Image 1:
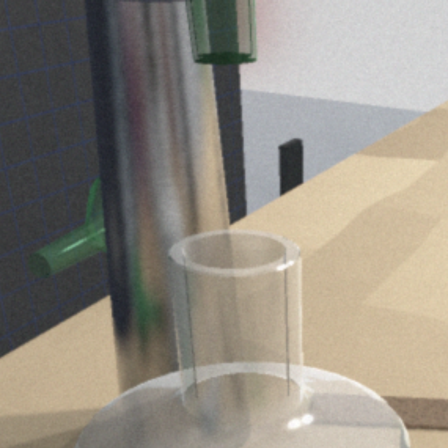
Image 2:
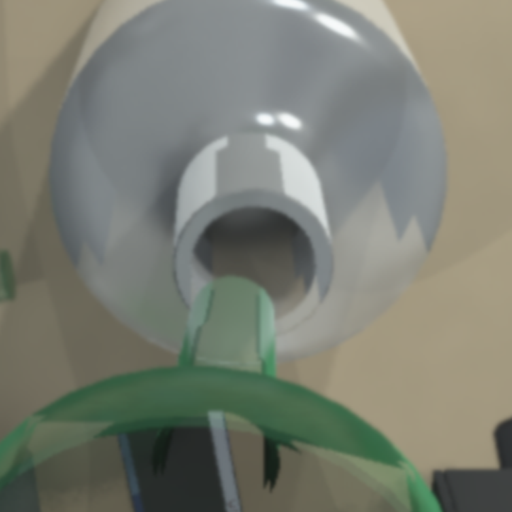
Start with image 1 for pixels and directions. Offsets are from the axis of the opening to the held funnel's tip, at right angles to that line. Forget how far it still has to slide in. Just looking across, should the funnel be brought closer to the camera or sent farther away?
closer
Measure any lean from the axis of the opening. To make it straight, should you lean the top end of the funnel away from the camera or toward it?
toward
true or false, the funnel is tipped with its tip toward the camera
true
